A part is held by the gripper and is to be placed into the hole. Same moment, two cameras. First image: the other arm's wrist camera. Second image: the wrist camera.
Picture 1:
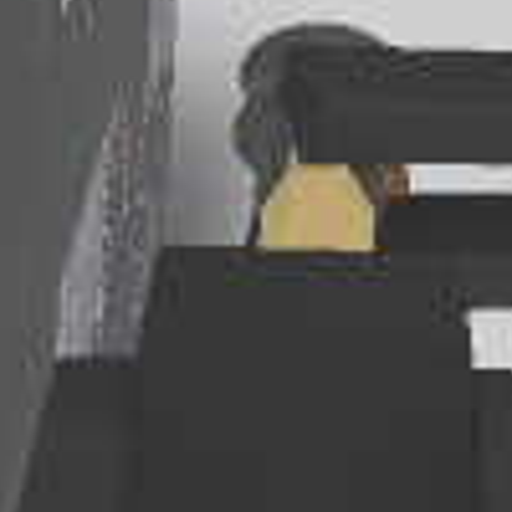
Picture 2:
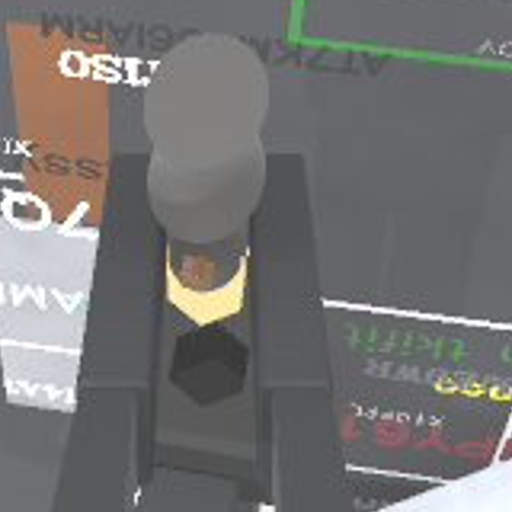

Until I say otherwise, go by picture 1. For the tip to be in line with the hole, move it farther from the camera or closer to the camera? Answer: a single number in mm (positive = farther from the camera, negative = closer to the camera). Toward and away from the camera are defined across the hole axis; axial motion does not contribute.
0.5
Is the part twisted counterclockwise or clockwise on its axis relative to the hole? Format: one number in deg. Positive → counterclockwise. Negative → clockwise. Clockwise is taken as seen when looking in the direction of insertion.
0
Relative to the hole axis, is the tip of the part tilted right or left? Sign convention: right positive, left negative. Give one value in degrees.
0
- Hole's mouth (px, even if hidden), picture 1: (327, 380)
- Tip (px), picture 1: (316, 264)
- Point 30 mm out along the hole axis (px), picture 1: (331, 214)
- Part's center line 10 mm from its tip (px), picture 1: (317, 214)
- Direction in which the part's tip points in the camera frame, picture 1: [-0.02, 0.30, -0.95]
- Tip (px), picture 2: (207, 287)
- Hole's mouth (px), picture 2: (209, 363)
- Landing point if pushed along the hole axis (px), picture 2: (208, 354)
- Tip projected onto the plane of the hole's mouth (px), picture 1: (312, 376)
